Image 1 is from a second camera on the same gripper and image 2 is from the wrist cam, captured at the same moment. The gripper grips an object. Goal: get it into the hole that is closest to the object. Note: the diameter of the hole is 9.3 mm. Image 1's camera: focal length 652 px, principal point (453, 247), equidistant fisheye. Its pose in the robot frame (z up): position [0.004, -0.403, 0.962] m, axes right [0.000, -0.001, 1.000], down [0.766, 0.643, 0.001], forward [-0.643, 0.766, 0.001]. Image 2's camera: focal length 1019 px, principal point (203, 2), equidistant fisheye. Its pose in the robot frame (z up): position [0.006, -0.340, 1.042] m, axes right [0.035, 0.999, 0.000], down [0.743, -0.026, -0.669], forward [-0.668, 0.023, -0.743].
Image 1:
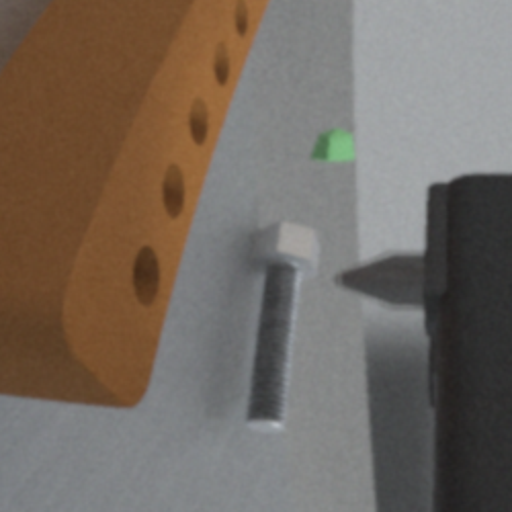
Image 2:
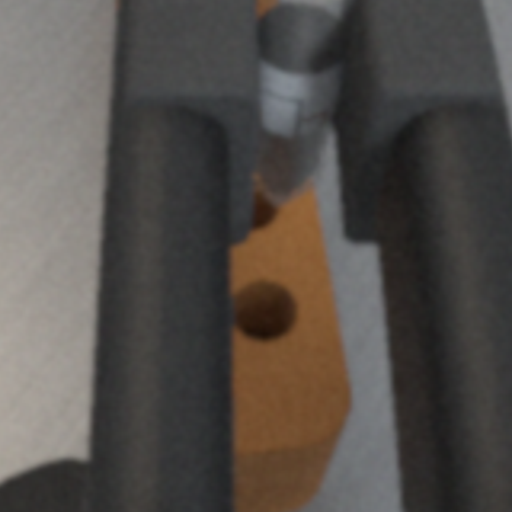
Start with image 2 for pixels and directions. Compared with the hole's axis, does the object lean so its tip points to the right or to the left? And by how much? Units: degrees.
left, 0.3°

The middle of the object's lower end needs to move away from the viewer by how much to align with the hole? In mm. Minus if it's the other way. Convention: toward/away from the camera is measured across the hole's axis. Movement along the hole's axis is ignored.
0.0
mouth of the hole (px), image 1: (146, 276)
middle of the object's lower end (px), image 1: (336, 279)
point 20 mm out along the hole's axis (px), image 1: (268, 277)
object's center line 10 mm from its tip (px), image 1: (406, 280)
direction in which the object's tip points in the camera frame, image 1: [-1.00, 0.00, 0.00]
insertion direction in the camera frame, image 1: [-1.00, 0.00, 0.00]
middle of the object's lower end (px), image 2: (279, 198)
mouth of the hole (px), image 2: (264, 310)
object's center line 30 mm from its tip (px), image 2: (301, 20)
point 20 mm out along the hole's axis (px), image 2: (272, 240)
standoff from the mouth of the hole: 30.1 mm
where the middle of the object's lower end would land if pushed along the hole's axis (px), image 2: (265, 311)
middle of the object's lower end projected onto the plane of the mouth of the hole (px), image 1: (147, 277)
